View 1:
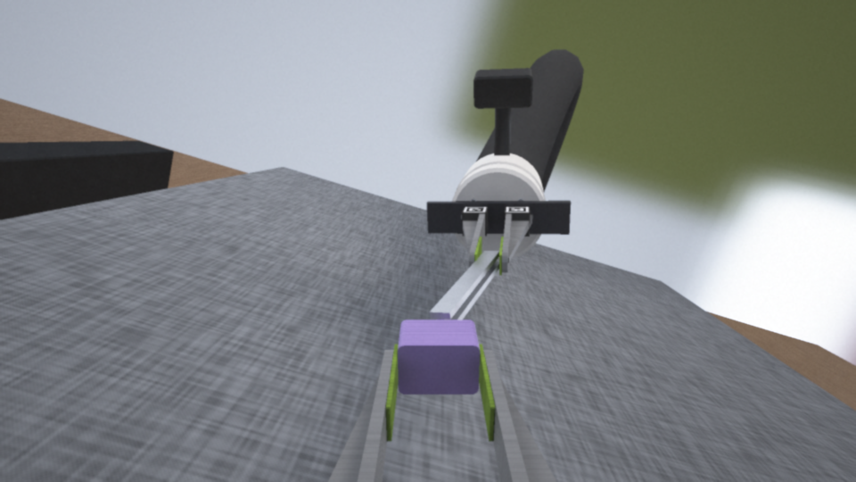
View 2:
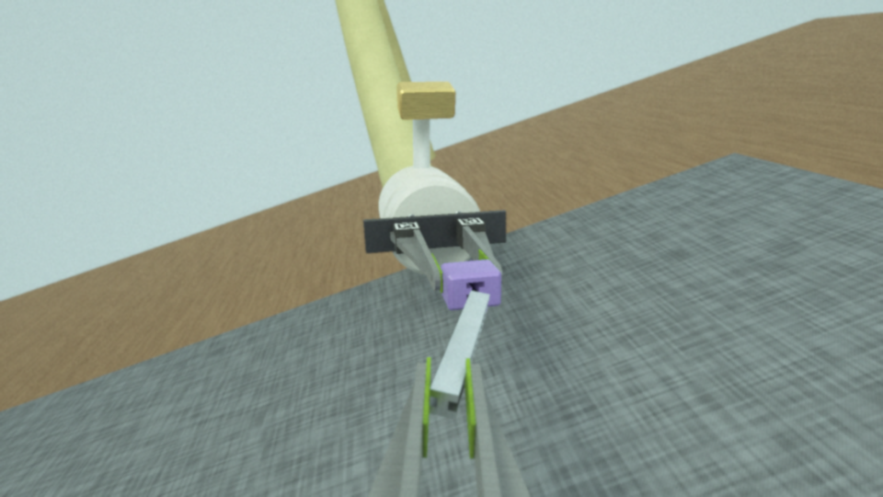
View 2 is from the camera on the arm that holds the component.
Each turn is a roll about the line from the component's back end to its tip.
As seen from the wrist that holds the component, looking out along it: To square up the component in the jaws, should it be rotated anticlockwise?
Yes

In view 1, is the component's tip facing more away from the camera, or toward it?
Toward
